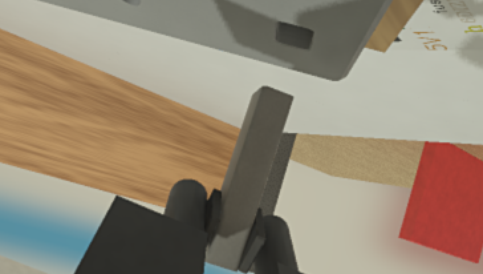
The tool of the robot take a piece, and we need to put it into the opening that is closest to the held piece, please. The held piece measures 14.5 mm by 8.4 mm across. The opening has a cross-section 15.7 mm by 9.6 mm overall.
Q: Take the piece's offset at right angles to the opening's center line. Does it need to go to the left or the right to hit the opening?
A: right
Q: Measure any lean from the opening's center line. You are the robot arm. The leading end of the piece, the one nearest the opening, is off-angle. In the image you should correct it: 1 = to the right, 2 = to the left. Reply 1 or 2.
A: 2
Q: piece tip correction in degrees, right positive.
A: -1.8
